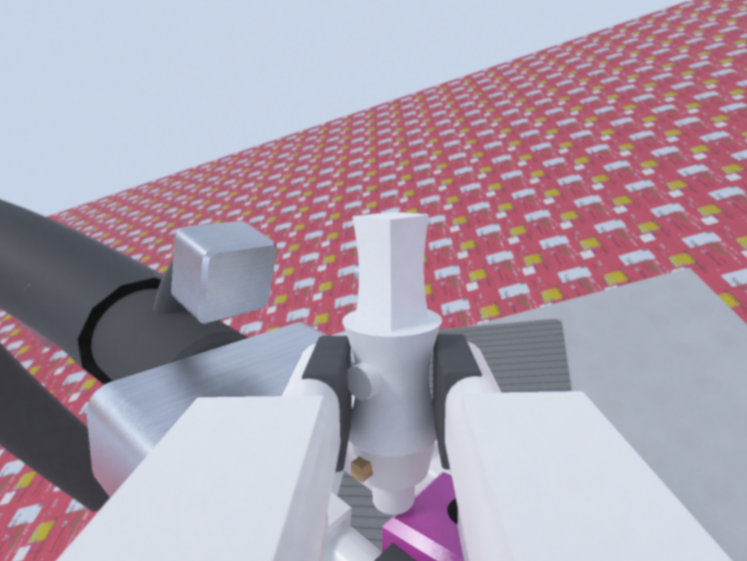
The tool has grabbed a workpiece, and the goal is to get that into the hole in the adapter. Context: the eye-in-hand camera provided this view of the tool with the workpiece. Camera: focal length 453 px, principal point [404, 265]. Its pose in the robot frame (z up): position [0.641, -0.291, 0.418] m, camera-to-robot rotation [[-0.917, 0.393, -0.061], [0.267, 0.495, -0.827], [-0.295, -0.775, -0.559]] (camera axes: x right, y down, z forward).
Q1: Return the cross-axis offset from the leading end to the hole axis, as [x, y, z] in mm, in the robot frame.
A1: [-19.2, 7.7, -5.4]
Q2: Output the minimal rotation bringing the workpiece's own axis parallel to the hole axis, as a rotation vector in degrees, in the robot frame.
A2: [0, 0, 0]
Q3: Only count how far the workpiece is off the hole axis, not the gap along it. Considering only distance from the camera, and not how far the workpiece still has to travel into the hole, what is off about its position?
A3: It is too far from the camera
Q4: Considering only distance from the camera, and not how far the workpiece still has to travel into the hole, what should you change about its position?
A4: Move it closer to the camera
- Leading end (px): [393, 500]
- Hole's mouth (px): [469, 511]
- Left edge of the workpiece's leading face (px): [374, 499]
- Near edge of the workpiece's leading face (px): [391, 514]
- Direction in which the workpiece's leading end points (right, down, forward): [0.00, 0.98, 0.20]
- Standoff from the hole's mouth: 2.0 mm
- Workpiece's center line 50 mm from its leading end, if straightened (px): [392, 332]
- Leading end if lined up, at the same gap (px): [469, 505]
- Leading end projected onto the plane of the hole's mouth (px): [393, 506]
